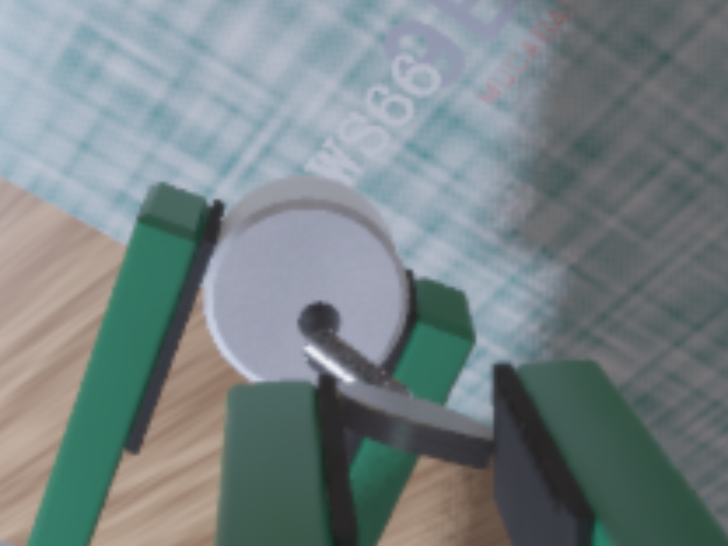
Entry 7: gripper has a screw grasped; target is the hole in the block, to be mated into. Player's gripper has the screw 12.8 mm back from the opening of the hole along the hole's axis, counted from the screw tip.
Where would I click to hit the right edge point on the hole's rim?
(341, 319)

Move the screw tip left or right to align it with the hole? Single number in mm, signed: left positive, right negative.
-0.1

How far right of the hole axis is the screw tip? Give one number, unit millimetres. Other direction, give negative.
-0.1

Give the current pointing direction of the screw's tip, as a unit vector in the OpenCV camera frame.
[-0.35, -0.26, 0.90]

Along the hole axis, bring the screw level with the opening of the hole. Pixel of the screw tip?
(319, 323)

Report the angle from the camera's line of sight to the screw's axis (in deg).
25 degrees

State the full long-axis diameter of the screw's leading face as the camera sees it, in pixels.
41 px

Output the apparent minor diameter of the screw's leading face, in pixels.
37 px

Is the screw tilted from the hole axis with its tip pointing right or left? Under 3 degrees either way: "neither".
left

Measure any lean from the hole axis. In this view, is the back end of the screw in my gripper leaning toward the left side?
No

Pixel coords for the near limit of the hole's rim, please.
(316, 301)

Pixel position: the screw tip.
(322, 350)

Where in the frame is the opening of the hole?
(319, 322)
